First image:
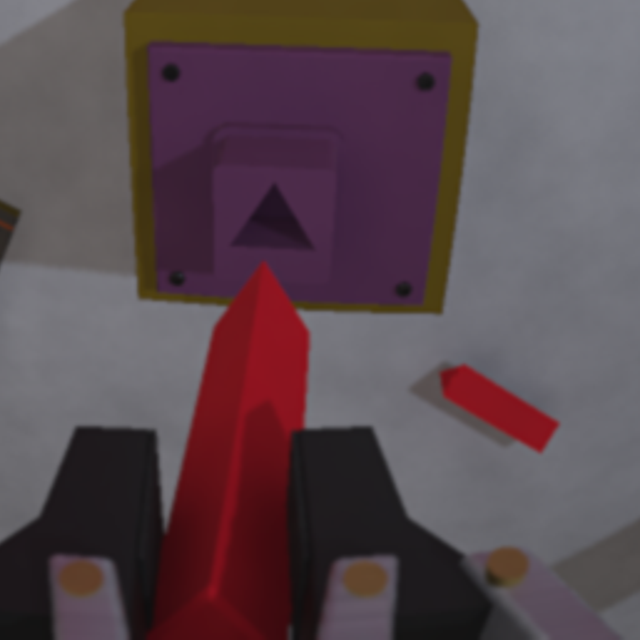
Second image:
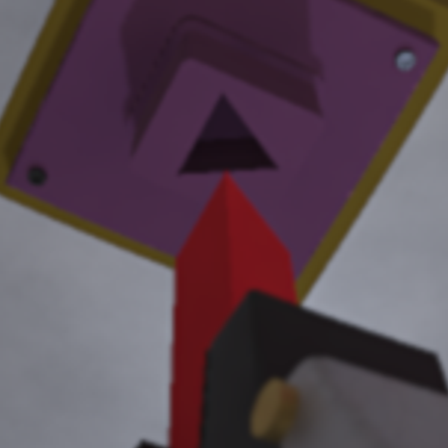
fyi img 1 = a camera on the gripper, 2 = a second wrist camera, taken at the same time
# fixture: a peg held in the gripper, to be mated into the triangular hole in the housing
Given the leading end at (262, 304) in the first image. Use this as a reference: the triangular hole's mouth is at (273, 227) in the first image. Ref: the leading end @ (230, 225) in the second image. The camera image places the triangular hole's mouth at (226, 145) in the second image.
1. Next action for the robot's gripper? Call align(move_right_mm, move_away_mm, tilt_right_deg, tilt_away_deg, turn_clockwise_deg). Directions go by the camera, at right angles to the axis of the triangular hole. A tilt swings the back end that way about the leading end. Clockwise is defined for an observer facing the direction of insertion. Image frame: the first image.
align(0.1, 0.0, 0, 0, 0)
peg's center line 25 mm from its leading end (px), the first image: (249, 394)
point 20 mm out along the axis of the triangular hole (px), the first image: (266, 279)
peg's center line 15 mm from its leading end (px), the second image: (233, 279)
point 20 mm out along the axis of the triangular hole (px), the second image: (228, 200)
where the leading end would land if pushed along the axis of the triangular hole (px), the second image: (226, 145)
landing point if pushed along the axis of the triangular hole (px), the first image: (272, 226)
